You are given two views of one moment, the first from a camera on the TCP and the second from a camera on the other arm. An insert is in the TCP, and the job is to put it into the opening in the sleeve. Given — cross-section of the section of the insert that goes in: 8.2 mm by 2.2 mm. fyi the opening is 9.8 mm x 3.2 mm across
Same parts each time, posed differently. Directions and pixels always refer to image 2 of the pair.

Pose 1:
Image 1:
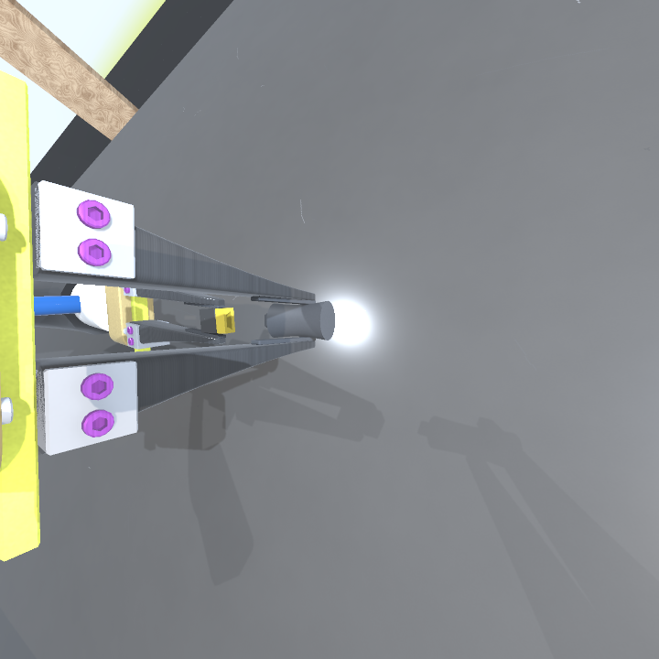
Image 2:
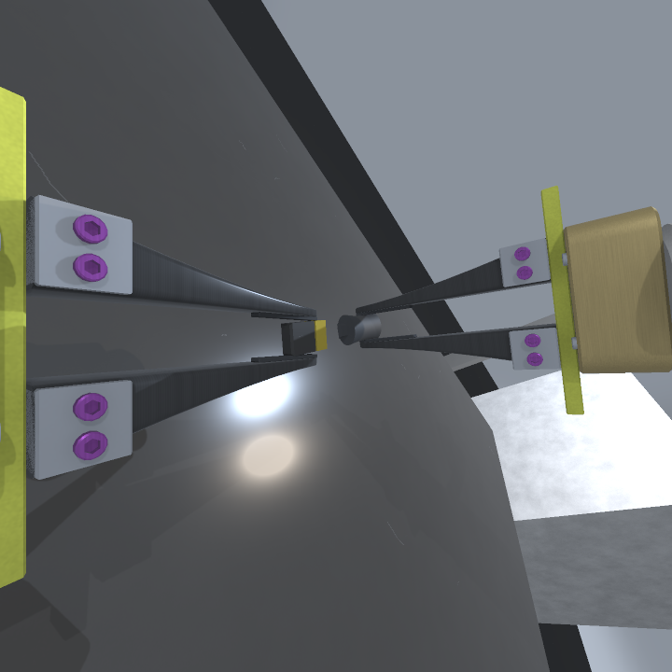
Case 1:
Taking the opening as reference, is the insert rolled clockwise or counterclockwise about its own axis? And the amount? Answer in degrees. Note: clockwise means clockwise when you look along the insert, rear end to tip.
Clockwise, 5.3°

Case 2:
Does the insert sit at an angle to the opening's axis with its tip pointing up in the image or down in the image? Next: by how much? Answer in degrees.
0.0°

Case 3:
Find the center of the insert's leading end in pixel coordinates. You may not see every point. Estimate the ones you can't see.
(339, 331)

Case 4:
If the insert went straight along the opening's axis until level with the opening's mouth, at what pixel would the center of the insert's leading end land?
(312, 335)

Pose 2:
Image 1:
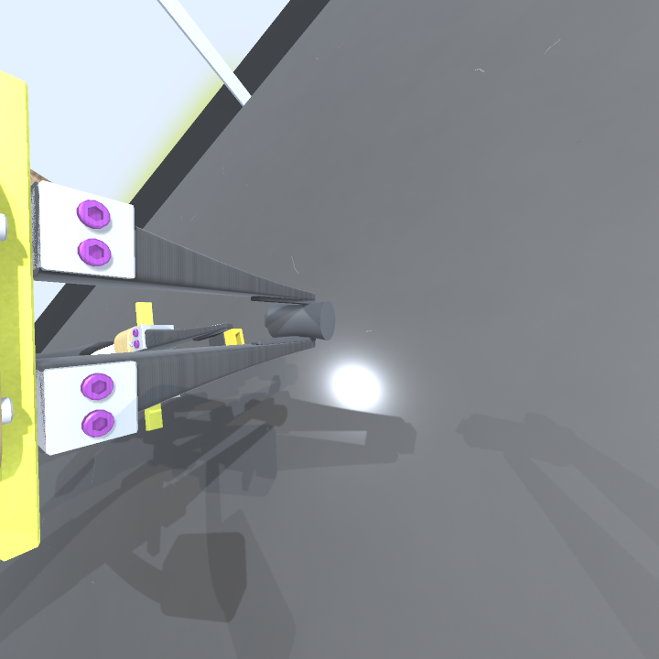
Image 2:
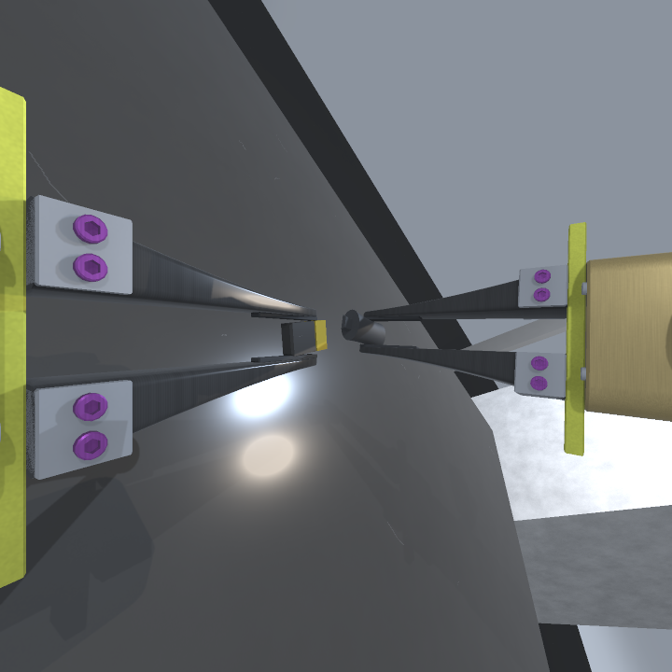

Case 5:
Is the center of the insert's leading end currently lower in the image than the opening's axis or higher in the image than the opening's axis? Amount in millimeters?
Higher, 5 mm

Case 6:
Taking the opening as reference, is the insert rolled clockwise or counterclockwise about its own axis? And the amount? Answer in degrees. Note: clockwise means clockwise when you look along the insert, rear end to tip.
Counterclockwise, 1.1°

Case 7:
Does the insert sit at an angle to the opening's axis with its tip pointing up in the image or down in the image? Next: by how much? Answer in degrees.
Up, 17.1°

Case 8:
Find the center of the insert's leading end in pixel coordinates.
(343, 321)

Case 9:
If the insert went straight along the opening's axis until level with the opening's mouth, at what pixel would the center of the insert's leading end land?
(318, 324)

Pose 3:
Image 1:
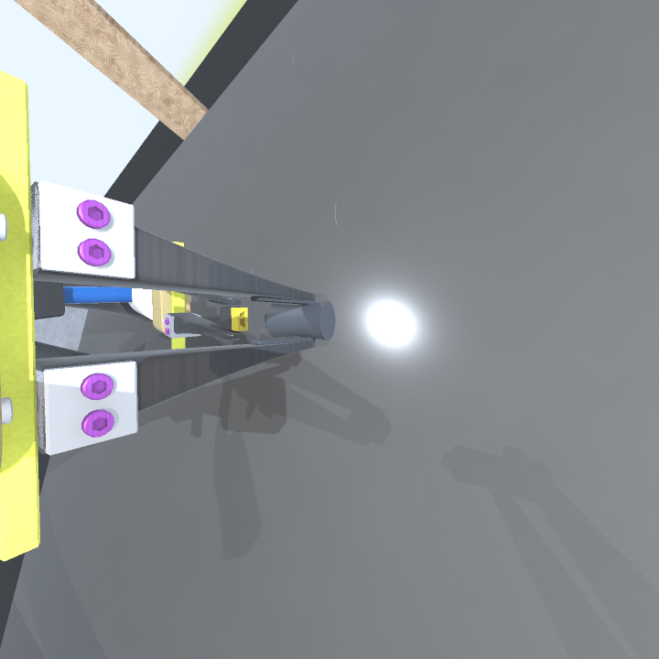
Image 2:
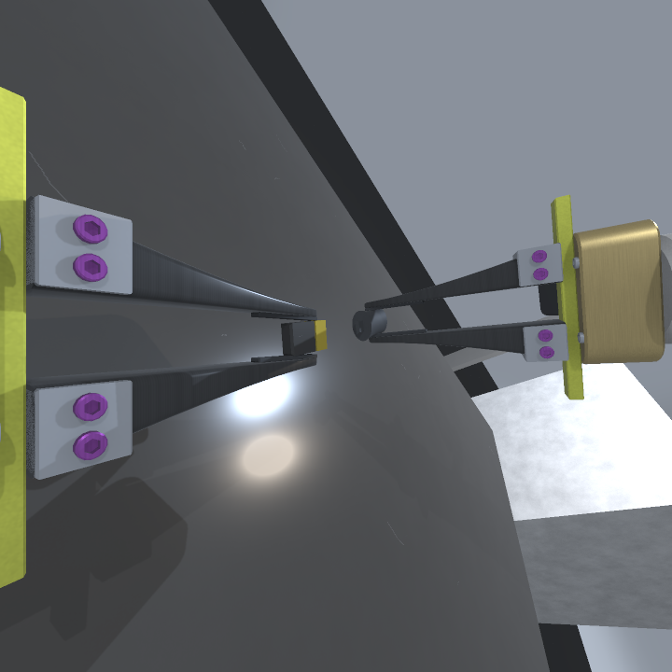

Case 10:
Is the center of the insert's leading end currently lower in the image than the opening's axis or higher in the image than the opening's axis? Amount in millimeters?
Higher, 1 mm

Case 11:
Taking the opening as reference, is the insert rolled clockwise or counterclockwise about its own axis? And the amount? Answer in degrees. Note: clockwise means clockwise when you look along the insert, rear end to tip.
Clockwise, 3.6°

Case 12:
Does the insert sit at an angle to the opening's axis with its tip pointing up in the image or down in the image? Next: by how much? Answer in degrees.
Down, 3.7°

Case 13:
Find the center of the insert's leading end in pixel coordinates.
(357, 327)

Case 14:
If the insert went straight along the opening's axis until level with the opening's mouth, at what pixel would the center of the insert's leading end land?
(326, 331)
